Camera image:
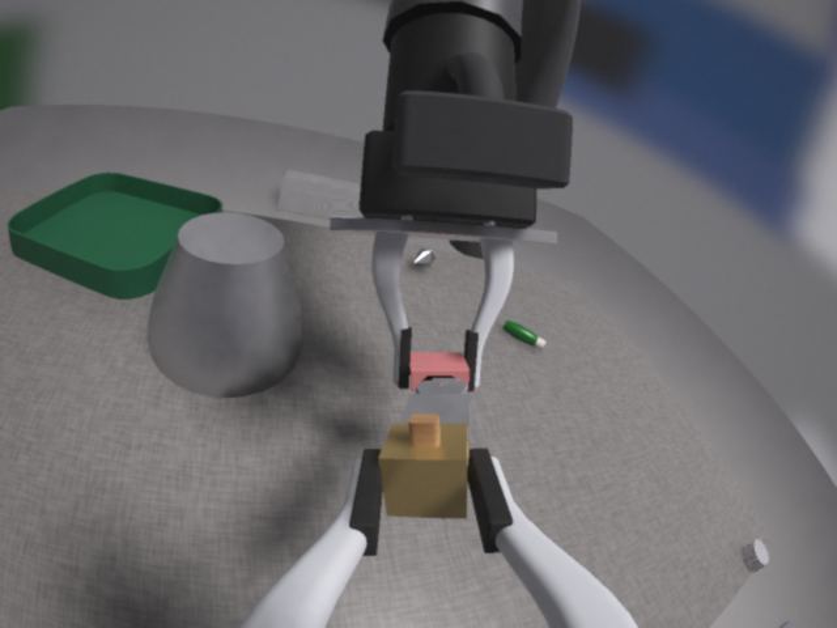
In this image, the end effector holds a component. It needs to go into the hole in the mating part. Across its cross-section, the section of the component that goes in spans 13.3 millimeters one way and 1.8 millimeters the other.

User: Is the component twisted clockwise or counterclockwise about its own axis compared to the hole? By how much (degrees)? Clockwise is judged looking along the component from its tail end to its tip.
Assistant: 4° counterclockwise
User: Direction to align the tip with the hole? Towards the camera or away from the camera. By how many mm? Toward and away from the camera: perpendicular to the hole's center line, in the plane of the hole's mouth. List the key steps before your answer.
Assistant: Tip at [445, 379], hole at [439, 380]
Gap along the axis ≈ 7.1 mm
Pushed straight in, it lands at [443, 373]
Its miss has a component of 5.9 px towards the camera
Scale that way ≈ 2.22 px/mm
Offset = 5.9 / 2.22 = 2.7 mm
=> 2.7 mm away
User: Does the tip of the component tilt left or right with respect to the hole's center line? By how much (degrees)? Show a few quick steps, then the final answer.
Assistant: Tip at [445, 379]
50 mm back along its center line: [432, 448]
If it were straight, that would be at [461, 448]
The difference has a component of 28.2 px left
At about 3.67 px/mm, that's 28.2 / 3.67 = 7.7 mm
Its tail end leans asin(7.7 / 50) = 9° that way, so its tip points right
=> 9° right
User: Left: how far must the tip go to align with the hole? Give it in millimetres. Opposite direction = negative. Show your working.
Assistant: Tip at [445, 379], hole at [439, 380]
Gap along the axis ≈ 7.1 mm
Pushed straight in, it lands at [443, 373]
Its miss has a component of 5.1 px right
Scale that way ≈ 2.41 px/mm
Offset = 5.1 / 2.41 = 2.1 mm
=> 2.1
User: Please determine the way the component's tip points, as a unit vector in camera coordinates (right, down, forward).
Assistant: [0.13, -0.21, 0.97]
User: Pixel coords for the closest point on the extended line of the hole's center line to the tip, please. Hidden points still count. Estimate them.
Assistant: [441, 387]
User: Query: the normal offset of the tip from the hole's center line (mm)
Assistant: 3.4
